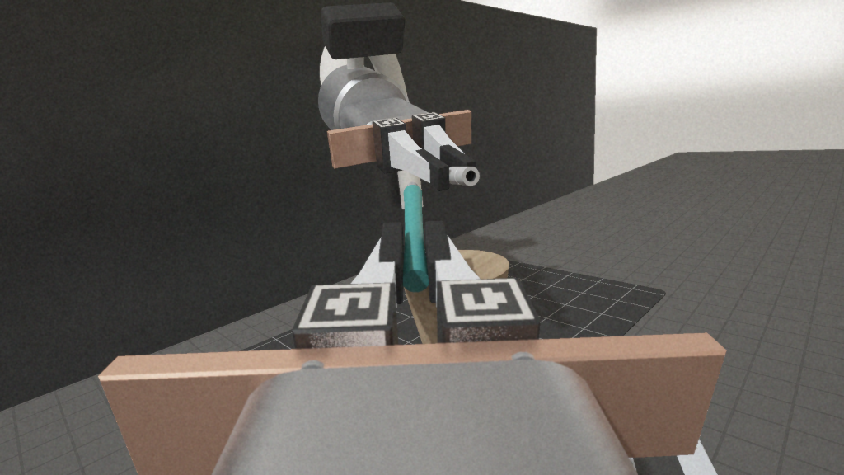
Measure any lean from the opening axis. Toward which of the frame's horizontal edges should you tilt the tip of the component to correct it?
Toward the bottom edge
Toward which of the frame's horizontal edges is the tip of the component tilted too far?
Toward the top edge
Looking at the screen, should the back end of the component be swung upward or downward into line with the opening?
upward
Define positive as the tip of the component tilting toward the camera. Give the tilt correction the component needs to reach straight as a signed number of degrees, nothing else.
15
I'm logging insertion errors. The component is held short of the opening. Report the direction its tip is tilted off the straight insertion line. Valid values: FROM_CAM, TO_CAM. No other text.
FROM_CAM
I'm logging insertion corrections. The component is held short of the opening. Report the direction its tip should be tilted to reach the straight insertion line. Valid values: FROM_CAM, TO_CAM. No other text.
TO_CAM
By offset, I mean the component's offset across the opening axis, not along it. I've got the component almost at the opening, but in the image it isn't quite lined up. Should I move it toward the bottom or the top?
top
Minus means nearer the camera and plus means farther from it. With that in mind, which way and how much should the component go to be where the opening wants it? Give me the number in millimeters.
+32.8 mm
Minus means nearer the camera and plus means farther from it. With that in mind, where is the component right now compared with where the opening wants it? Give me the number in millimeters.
-32.8 mm
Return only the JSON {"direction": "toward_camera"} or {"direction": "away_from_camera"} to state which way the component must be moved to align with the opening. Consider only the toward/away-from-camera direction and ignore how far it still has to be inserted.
{"direction": "away_from_camera"}
